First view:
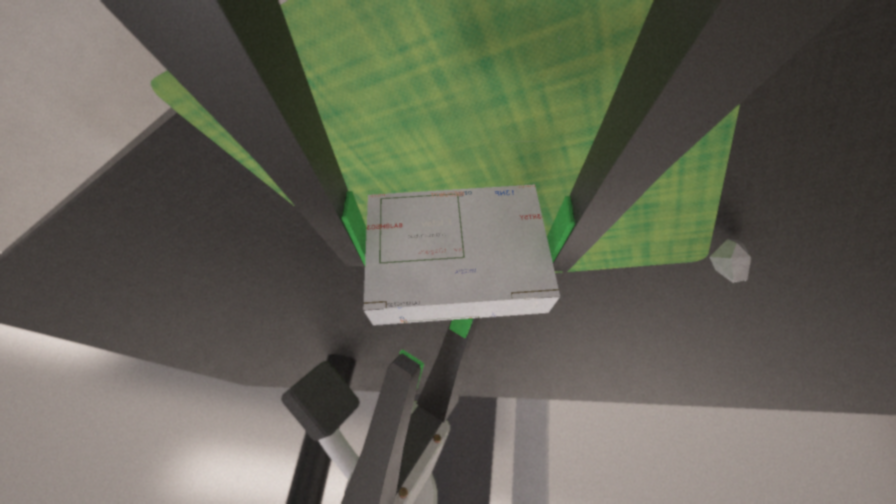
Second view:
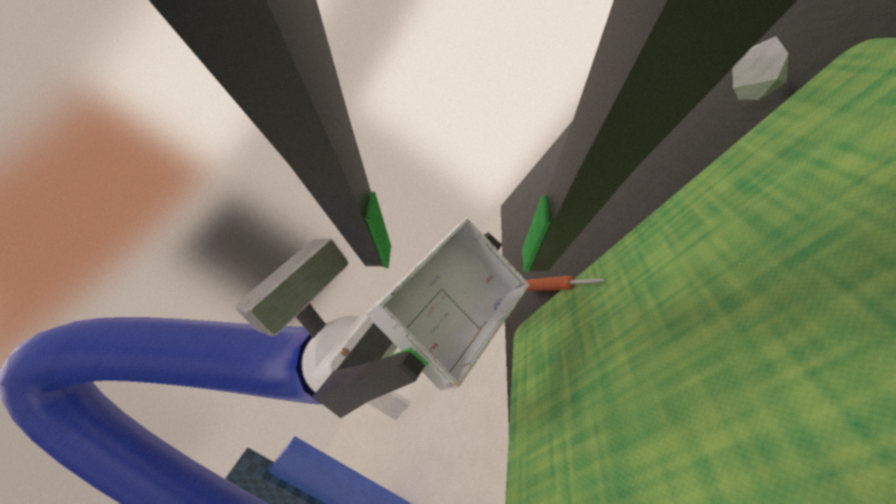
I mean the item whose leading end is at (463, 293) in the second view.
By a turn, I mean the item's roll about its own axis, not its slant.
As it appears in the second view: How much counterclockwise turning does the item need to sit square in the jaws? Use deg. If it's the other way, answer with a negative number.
6

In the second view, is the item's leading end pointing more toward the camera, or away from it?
Toward

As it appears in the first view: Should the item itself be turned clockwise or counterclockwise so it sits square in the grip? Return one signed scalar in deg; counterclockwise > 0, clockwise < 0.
-6

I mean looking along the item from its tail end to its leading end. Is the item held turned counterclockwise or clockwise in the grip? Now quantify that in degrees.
Counterclockwise, 6°

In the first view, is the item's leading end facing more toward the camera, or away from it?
Away
